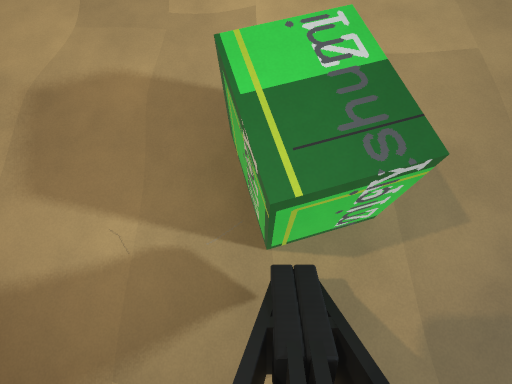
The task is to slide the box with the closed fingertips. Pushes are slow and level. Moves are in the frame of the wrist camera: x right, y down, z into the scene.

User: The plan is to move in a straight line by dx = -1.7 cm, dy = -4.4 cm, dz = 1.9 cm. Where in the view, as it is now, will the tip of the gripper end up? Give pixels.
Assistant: (243, 161)

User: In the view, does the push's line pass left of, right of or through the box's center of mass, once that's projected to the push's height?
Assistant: Left of it

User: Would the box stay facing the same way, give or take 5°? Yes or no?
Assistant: No
